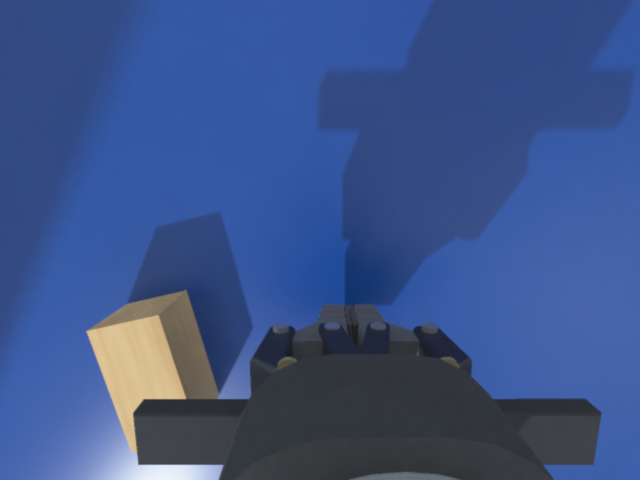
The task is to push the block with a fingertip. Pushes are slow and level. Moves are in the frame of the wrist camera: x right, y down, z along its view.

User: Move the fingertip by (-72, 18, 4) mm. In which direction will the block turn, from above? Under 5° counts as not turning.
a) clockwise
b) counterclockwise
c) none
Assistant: a

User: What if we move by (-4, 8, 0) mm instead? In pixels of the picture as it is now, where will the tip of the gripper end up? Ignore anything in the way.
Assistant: (337, 353)

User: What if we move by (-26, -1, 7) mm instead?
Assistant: (280, 327)

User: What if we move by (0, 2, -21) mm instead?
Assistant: (353, 355)

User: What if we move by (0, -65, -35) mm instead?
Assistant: (357, 127)
